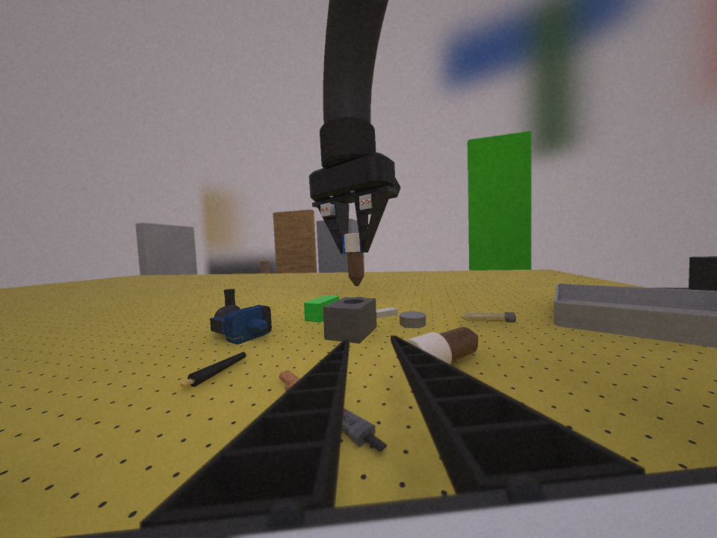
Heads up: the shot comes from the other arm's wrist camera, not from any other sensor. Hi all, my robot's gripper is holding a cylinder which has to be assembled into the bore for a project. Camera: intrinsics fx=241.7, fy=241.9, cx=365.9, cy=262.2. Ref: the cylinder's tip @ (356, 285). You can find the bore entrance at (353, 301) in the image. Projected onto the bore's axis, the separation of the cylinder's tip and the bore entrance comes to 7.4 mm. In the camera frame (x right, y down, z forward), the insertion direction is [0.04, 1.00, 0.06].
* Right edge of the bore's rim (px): (363, 300)
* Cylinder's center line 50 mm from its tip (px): (354, 248)
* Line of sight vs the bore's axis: 78 degrees
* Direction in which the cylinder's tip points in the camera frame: [0.05, 1.00, 0.04]
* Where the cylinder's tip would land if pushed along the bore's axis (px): (357, 291)

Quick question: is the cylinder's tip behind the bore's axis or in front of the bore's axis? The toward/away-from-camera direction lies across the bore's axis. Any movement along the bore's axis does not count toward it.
Behind

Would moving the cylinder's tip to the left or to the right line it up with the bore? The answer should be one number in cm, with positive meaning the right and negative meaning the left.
-0.52
